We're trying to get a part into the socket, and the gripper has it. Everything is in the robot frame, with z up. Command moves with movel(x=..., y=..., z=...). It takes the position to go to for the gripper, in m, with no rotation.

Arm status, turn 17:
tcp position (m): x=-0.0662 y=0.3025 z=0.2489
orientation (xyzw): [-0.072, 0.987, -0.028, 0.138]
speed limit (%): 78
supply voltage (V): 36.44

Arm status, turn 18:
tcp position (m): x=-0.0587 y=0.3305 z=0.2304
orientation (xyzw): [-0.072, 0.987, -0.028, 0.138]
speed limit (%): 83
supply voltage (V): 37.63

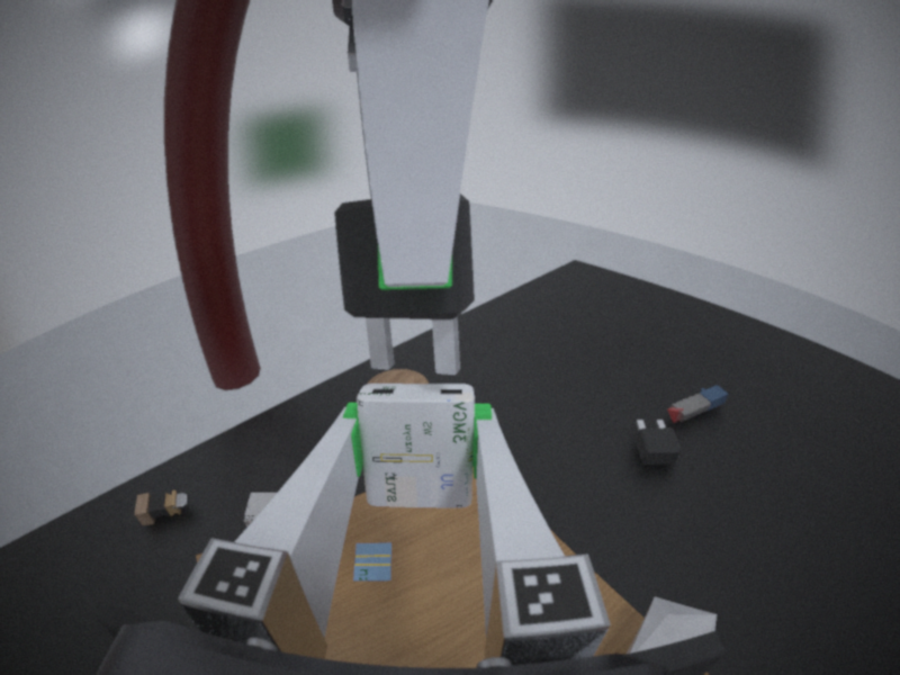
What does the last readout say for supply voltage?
37.63 V
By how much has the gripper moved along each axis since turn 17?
x=0.0075 y=0.0280 z=-0.0185
